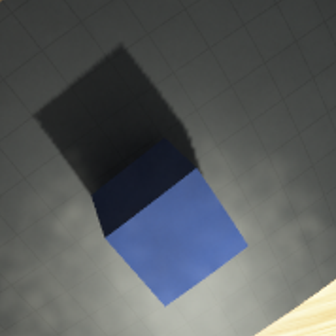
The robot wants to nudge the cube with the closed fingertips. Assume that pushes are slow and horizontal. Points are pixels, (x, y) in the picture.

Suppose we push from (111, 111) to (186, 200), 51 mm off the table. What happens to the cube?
It slides, and turns clockwise by about 25° (seen from above).
